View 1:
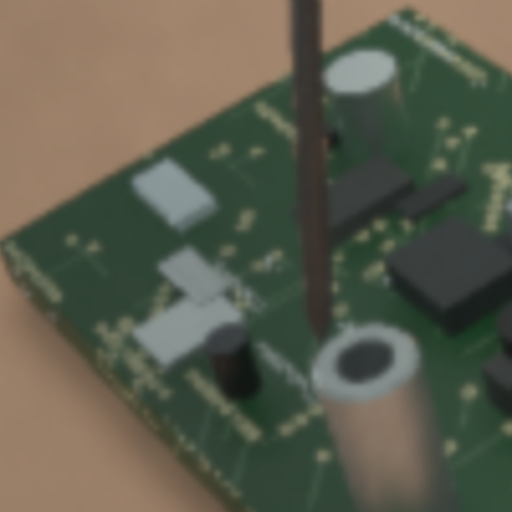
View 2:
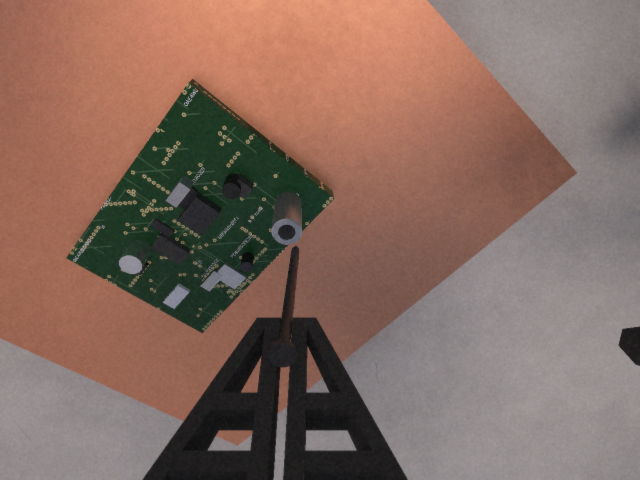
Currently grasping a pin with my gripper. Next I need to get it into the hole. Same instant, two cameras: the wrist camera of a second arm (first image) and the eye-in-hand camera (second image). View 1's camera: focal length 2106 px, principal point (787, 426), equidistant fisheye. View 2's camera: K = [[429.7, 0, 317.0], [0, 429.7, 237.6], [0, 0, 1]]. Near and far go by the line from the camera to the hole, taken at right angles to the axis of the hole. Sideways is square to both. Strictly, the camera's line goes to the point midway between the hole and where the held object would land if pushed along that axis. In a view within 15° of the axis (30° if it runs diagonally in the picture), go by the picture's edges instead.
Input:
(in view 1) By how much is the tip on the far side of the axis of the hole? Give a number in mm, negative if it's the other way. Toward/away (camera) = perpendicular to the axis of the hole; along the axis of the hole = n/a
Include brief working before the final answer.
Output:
View 1: tip at (321, 345), hole at (364, 359)
View 2: tip at (296, 245), hole at (286, 232)
Let g be the gap along the axis, d the offset away from view 1's camera, and s the offset to the right in view 1
s ≈ -2.7 mm
In view 1 it looks 1.9 mm out along the axis: 0.75 g + 0.66 d + 0.01 s = 1.9
In view 2 it looks 2.5 mm across the axis (right is positive): -0.86 d - 0.51 s = 2.5
Solving: g = 3.7 mm, d = -1.3 mm
Answer: -1.3
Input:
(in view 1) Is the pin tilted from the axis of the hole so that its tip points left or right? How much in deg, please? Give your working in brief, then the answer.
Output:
Tip at (321, 345)
20 mm back along its center line: (309, 124)
If it were straight, that would be at (255, 128)
The difference has a component of 53.3 px right
At about 15.04 px/mm, that's 53.3 / 15.04 = 3.5 mm
Its rear end leans asin(3.5 / 20) = 10° that way, so its tip points left
Answer: 10° left
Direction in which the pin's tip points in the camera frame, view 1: [-0.11, 0.70, 0.70]
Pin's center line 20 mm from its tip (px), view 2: (291, 280)
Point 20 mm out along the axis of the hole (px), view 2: (284, 277)
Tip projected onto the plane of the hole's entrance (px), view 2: (296, 238)
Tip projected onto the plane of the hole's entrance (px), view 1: (333, 382)
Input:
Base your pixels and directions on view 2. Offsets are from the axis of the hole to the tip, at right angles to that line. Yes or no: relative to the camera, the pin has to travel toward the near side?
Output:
Yes
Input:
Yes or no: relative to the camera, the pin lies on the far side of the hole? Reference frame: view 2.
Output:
Yes
